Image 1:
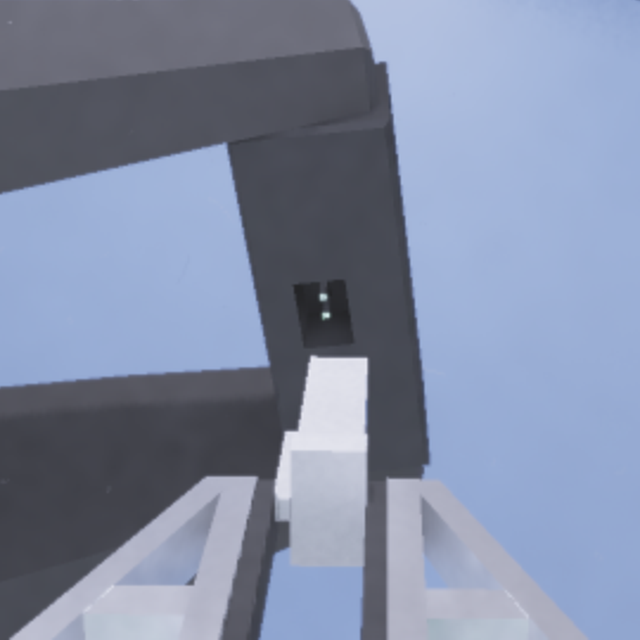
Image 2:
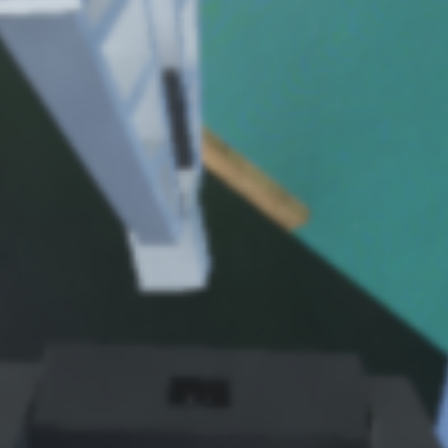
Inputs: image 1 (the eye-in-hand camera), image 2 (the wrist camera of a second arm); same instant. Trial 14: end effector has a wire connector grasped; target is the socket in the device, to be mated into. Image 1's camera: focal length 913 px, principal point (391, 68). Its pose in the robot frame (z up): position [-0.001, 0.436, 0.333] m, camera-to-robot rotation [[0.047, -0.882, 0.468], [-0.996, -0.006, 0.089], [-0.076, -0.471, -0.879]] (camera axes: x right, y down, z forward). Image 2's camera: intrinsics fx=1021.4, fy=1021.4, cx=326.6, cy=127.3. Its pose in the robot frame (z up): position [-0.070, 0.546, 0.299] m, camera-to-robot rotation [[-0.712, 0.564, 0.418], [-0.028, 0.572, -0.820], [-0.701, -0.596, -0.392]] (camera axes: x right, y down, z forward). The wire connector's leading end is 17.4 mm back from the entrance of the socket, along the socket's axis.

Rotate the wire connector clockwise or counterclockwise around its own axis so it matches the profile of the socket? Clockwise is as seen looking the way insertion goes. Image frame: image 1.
Counterclockwise

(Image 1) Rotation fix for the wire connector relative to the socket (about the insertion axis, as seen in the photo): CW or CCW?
CCW

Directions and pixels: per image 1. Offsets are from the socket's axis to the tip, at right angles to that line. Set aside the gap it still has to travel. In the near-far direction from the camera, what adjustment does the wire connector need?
Move it farther from the camera.

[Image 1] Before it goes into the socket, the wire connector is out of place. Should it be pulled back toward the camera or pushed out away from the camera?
Pushed out

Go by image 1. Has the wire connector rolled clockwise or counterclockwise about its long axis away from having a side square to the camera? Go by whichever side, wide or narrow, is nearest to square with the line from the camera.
Counterclockwise

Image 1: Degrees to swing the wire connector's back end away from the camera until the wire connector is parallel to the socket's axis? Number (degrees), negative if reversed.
11
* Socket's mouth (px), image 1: (324, 314)
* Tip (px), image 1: (339, 397)
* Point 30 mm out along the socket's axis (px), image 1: (307, 555)
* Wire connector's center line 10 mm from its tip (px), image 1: (332, 466)
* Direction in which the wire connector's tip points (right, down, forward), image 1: [0.00, -0.19, 0.98]
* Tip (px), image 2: (176, 278)
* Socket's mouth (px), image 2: (200, 391)
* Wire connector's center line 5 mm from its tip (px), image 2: (170, 247)
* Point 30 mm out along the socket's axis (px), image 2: (210, 211)
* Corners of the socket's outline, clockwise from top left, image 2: (170, 376), (231, 378), (230, 407), (167, 405)
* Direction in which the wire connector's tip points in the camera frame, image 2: [0.09, 0.87, 0.49]
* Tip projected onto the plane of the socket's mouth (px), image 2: (172, 377)
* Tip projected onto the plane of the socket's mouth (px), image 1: (343, 281)

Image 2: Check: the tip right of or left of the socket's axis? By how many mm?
3.9 mm left
